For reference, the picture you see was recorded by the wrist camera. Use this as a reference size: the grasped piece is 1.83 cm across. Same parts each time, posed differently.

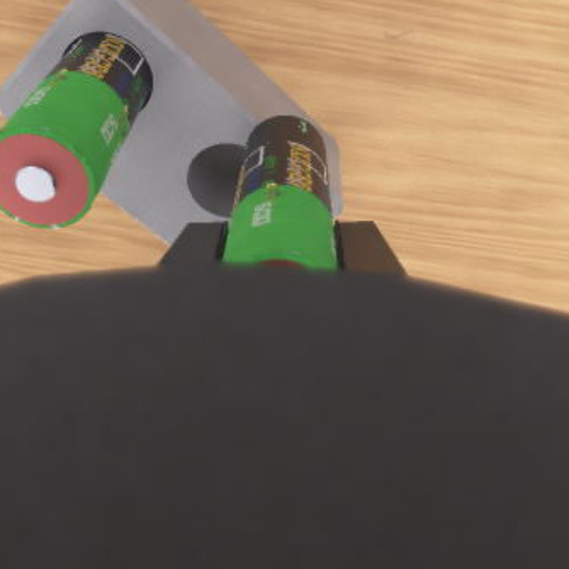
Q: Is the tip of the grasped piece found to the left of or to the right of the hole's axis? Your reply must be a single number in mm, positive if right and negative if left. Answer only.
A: 11.8

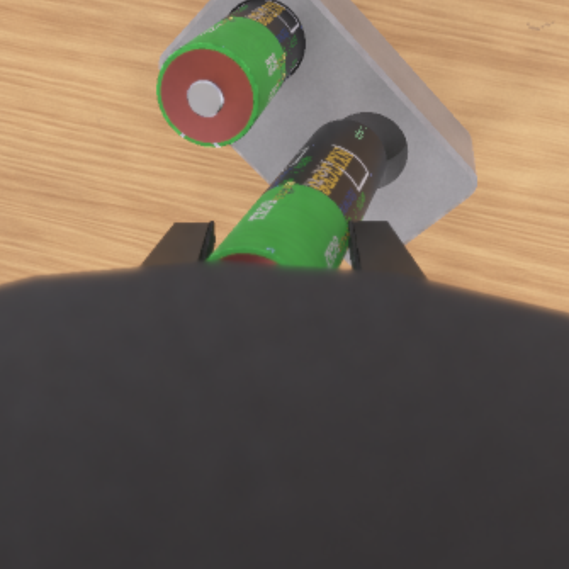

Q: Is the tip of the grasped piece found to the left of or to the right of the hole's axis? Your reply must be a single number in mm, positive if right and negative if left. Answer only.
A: -4.1

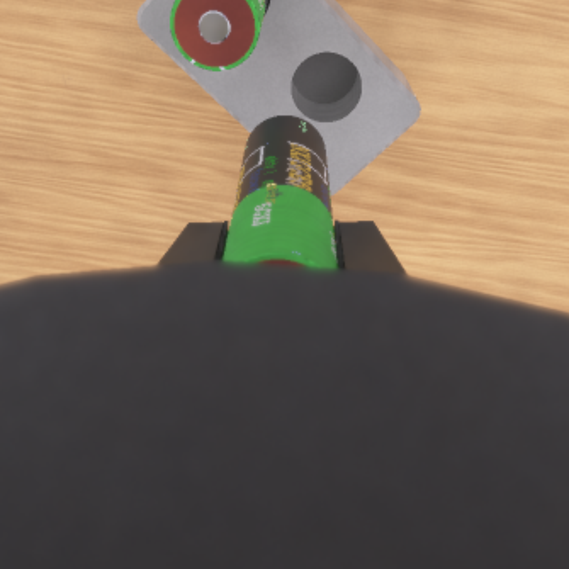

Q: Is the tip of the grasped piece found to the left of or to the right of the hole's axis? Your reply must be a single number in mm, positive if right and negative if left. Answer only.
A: -10.9

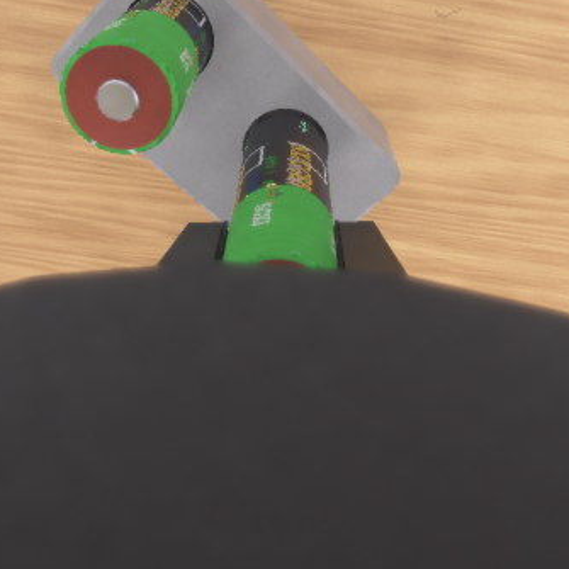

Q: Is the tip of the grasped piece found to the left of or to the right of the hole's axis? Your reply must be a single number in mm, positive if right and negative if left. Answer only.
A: 0.0

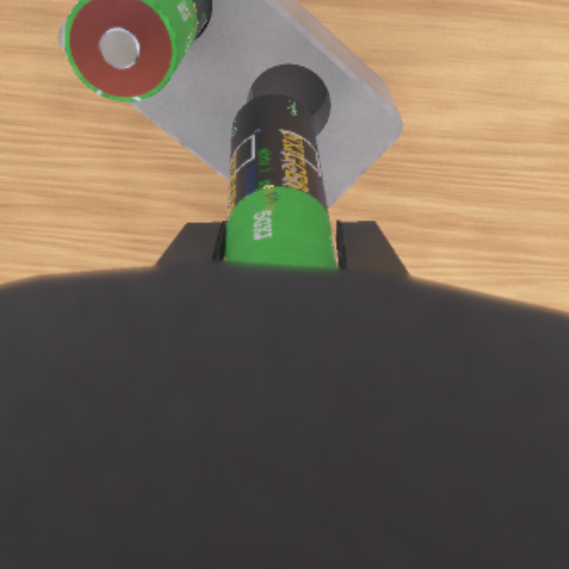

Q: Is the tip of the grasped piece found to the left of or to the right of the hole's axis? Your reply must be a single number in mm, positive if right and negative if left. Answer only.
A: -3.1

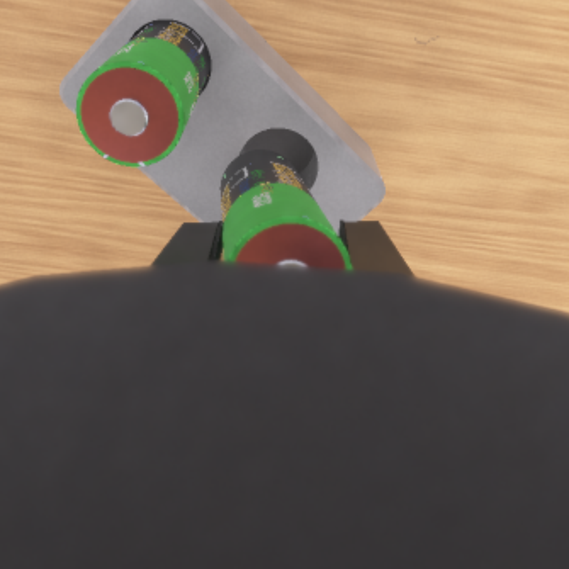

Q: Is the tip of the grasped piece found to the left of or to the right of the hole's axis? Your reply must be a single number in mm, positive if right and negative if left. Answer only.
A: -4.0

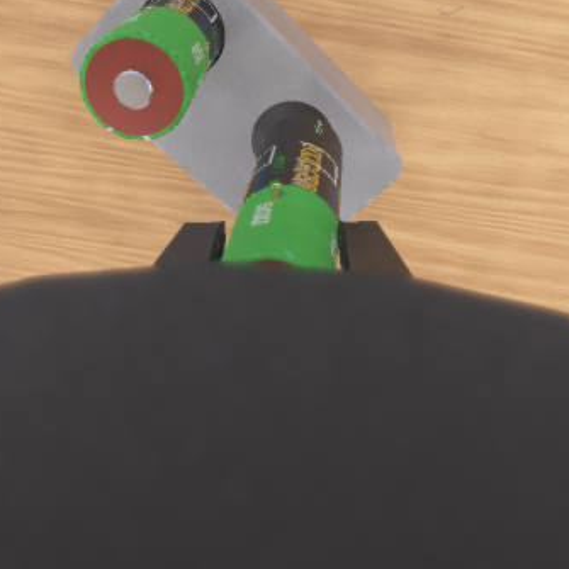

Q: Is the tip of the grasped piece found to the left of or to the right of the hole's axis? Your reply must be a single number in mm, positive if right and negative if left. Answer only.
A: 2.4

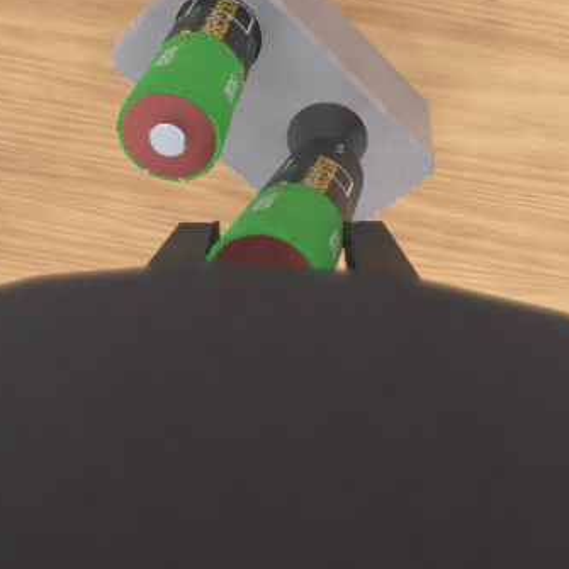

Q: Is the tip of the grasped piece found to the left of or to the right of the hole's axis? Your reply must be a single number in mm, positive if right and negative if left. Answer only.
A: 0.3
